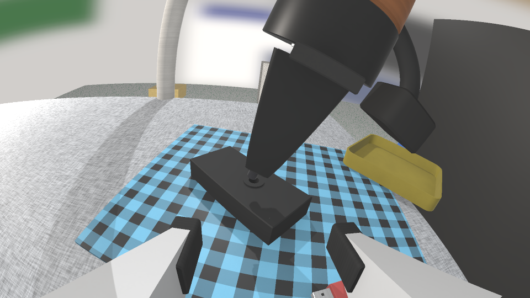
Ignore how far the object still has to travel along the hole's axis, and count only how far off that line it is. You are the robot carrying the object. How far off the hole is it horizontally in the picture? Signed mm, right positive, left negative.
-2.1 mm
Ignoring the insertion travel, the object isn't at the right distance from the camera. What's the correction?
Move it farther from the camera.
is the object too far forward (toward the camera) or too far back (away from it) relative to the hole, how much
too far forward, 13.5 mm
